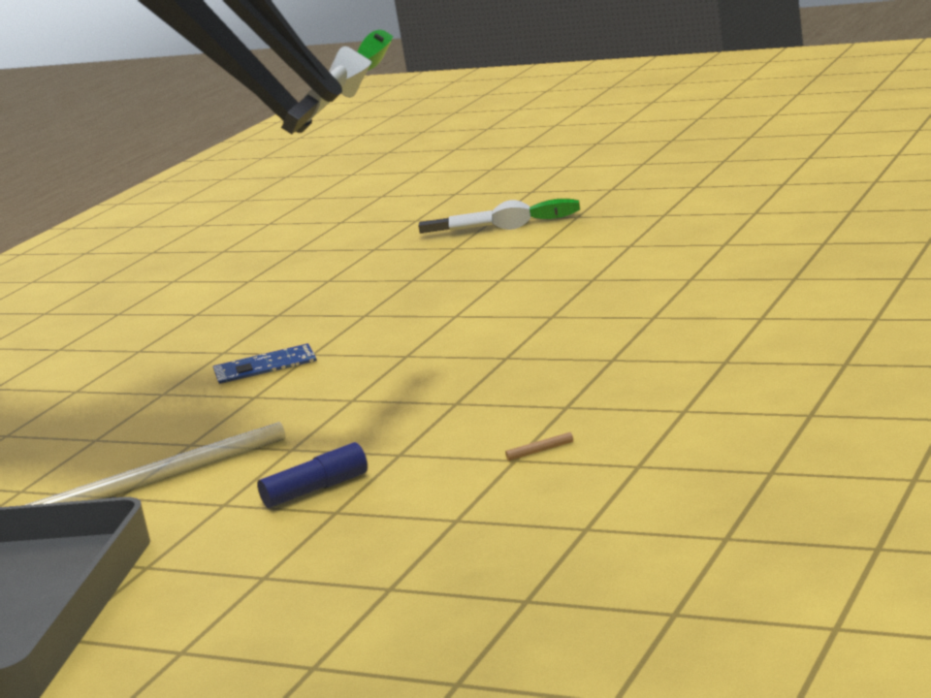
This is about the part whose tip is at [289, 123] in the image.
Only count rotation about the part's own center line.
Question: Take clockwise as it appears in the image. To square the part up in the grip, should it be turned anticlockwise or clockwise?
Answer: clockwise
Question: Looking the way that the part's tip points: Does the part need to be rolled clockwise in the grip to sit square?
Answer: no
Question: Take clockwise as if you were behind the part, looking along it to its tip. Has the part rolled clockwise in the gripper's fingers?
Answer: yes
